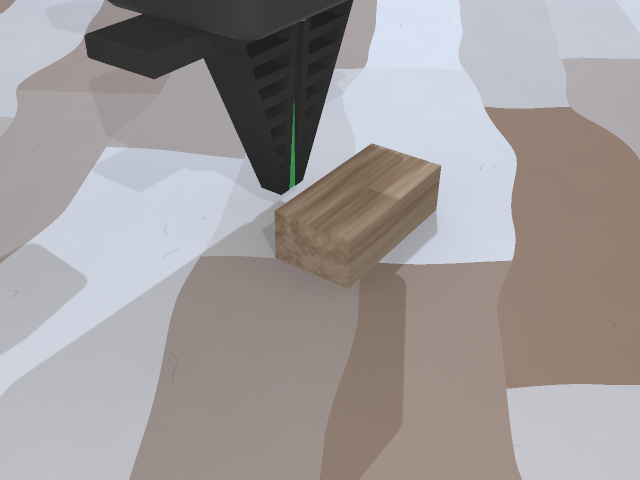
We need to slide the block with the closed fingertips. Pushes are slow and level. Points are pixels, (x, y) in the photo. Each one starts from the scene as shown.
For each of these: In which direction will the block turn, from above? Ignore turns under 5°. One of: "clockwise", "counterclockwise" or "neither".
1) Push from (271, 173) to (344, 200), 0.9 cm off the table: neither
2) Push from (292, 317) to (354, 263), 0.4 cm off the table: counterclockwise
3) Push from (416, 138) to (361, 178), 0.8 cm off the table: counterclockwise
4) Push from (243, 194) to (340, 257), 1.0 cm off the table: counterclockwise
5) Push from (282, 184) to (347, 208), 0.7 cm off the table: neither
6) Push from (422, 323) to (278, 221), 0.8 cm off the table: clockwise
